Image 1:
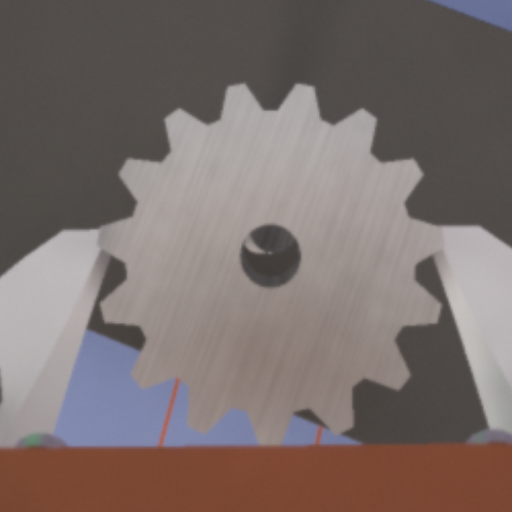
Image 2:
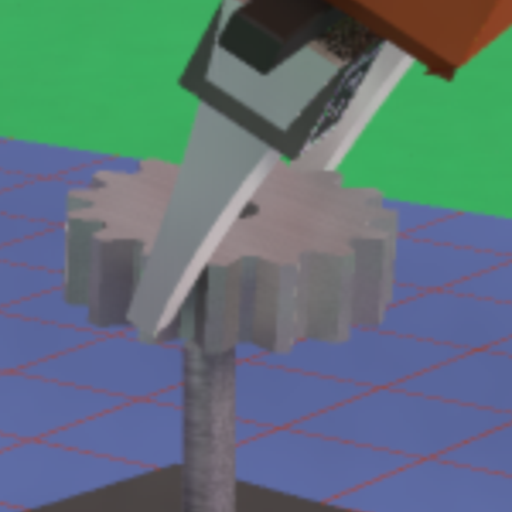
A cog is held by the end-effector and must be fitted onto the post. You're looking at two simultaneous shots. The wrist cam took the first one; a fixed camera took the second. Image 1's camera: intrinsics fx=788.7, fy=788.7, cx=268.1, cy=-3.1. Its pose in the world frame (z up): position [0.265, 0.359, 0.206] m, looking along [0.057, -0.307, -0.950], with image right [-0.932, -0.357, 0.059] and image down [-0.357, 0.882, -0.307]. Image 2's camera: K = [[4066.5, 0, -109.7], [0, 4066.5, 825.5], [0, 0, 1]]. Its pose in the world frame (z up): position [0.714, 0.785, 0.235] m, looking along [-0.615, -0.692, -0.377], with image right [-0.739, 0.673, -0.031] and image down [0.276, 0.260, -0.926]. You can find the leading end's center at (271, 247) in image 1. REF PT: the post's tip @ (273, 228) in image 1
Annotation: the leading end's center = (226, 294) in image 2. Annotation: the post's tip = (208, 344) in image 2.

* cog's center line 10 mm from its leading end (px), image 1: (270, 253)
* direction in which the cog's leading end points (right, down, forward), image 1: [0.01, 0.22, 0.97]
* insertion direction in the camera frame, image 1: [-0.06, 0.31, 0.95]
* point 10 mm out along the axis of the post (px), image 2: (208, 283)
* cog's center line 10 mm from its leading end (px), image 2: (229, 233)
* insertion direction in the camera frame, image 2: [0.03, 0.93, 0.38]
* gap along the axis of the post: 8.7 mm
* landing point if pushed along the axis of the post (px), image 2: (226, 347)
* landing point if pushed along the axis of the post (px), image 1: (268, 247)
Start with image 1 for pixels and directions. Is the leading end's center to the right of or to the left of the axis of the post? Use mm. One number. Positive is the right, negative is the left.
-0.9
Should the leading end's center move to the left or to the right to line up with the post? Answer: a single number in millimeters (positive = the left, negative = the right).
-0.9
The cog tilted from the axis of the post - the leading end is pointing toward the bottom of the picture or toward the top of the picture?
up
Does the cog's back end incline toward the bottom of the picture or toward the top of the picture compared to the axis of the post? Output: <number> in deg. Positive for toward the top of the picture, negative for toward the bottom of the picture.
-5.0
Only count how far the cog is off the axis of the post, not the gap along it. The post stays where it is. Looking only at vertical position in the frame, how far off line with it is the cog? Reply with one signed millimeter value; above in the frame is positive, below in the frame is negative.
-3.3 mm
